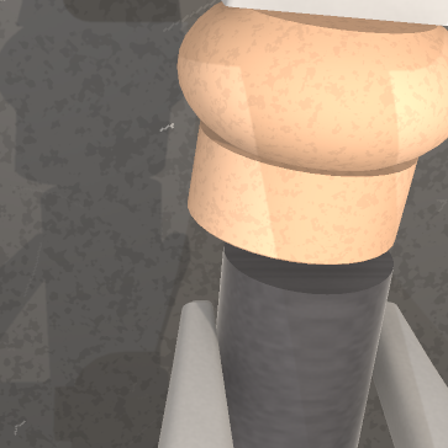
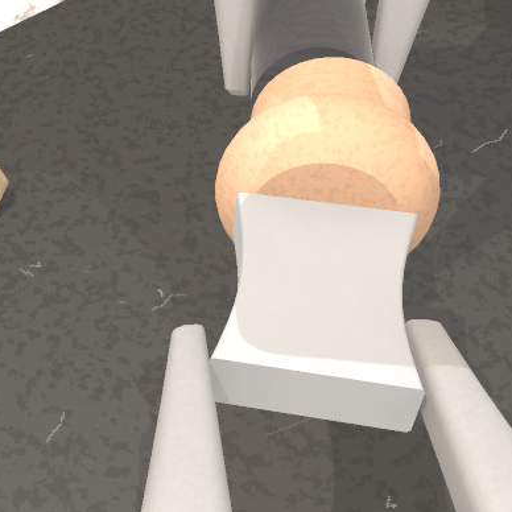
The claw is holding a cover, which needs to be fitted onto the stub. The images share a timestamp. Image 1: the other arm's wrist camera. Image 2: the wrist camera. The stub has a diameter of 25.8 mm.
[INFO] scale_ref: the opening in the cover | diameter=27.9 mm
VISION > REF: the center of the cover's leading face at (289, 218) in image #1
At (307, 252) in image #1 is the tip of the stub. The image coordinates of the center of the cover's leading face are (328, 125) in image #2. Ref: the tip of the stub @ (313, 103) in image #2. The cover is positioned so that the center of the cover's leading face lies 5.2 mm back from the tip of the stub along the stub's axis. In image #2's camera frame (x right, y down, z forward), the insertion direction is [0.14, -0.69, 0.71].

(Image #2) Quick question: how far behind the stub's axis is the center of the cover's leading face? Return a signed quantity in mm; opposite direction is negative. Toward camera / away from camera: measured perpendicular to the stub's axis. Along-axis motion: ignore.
2
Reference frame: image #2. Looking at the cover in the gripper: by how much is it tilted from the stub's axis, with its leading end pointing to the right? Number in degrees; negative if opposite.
5
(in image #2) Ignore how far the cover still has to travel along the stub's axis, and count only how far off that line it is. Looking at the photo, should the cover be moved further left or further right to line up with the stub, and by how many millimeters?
Further left, 3 mm
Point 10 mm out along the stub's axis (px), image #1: (315, 193)
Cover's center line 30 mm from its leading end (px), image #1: (332, 21)
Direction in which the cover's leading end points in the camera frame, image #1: [-0.08, 0.87, 0.48]
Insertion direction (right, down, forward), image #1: [0.00, 0.87, 0.50]
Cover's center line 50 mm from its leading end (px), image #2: (317, 293)
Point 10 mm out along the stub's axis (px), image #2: (315, 131)
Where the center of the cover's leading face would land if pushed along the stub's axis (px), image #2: (327, 111)
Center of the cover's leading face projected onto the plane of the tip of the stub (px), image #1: (285, 247)
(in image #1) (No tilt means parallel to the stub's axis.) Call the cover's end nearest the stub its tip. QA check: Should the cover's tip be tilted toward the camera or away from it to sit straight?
The tip should be tilted 2° away from the camera.
